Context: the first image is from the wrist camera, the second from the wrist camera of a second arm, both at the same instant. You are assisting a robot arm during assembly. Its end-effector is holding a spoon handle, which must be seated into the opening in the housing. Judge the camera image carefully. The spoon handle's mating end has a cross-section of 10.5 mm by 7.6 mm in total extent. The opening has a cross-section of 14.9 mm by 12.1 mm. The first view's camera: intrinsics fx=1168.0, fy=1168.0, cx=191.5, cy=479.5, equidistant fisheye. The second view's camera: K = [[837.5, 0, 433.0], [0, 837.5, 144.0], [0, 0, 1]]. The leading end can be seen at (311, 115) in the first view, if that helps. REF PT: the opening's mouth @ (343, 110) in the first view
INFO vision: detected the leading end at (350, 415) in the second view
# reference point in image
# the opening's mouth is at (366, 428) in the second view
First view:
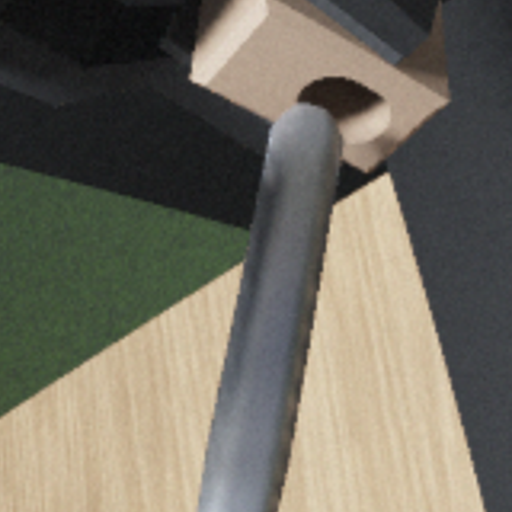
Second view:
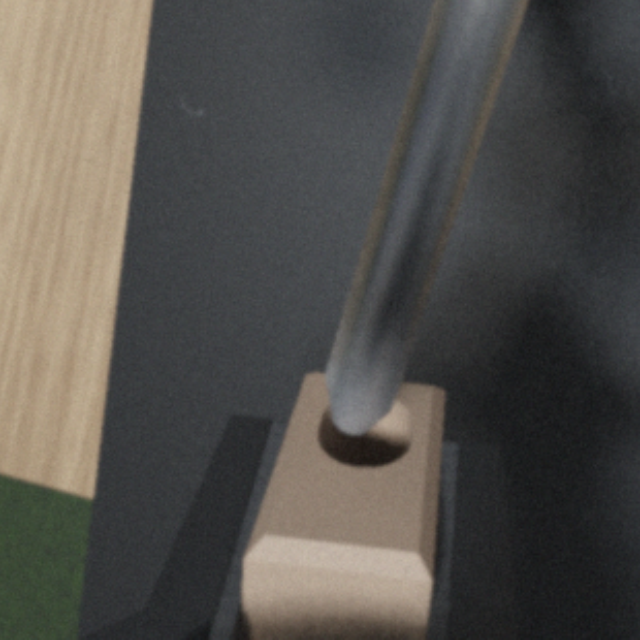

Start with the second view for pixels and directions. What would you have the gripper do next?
Swing the spoon handle's back end 11° to the left, pivoting on its leading end. Turn it 20° clockwise, as seen from its back end. Shift the spoon handle 2.1 mm to the right and 6.6 mm further from the camera. Then slide it straight in.
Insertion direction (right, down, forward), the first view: [0.09, -0.87, 0.49]
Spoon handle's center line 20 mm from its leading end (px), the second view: (395, 273)
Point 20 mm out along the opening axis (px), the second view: (378, 291)
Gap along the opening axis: 6.8 mm
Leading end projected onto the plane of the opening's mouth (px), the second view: (347, 462)
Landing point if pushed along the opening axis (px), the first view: (312, 84)
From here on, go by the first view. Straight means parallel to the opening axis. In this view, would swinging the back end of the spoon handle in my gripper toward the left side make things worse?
Yes
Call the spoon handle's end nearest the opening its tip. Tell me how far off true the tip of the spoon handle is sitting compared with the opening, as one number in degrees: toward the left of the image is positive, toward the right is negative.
-7°
